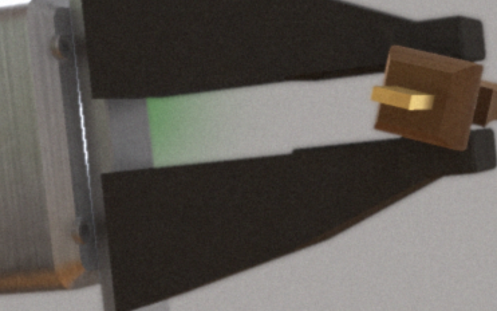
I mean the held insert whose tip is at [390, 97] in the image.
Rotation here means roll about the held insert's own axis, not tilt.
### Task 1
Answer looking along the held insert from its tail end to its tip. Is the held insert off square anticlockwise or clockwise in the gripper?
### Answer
anticlockwise

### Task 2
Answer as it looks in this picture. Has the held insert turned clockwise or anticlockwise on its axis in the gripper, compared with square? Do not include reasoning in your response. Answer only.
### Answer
clockwise

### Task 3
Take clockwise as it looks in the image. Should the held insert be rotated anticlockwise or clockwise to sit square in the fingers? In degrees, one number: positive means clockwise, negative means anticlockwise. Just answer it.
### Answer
-19
